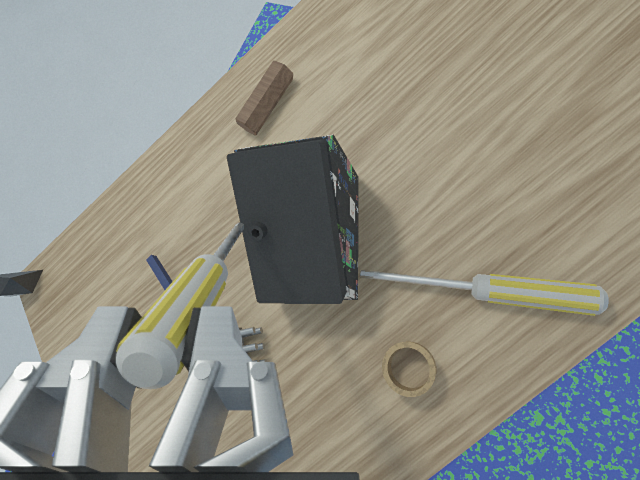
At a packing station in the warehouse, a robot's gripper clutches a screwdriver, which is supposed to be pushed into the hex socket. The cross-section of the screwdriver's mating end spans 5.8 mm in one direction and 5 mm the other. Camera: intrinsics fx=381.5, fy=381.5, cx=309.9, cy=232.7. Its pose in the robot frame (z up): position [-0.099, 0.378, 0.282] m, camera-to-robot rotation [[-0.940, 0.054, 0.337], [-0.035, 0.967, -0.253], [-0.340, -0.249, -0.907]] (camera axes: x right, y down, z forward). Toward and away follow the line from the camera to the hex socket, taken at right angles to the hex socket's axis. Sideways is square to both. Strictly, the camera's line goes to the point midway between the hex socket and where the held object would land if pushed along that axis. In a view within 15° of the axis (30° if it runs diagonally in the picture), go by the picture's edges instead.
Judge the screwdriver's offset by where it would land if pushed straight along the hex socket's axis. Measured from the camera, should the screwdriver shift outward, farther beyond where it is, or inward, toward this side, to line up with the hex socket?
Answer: Inward
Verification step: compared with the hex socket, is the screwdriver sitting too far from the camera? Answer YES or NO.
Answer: YES
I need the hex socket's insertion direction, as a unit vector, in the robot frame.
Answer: [0.00, -0.53, -0.85]
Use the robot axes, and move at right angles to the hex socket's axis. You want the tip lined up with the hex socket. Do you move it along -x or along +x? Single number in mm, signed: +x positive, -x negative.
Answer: -8.7
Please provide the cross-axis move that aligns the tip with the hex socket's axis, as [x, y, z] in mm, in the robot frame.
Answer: [-8.7, 4.9, -3.1]
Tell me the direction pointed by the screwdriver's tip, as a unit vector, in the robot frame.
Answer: [0.31, -0.51, -0.80]
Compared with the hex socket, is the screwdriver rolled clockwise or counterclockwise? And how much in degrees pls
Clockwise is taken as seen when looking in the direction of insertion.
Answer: Can't tell exactly from this view: probably between 21° clockwise and 9° counterclockwise. I'd look again from closer, or from another side.
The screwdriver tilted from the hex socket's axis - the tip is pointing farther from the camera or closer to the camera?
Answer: Farther
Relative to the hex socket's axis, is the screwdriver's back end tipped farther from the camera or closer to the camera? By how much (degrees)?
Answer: 16° closer
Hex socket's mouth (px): (255, 233)
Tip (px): (240, 226)
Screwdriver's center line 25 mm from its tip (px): (232, 237)
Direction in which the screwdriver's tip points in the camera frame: [0.00, -0.28, 0.96]
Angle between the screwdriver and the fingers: 34°
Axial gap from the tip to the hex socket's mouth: 2.1 mm
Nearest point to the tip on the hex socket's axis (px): (254, 234)
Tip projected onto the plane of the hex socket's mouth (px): (241, 225)
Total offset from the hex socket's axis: 10.5 mm
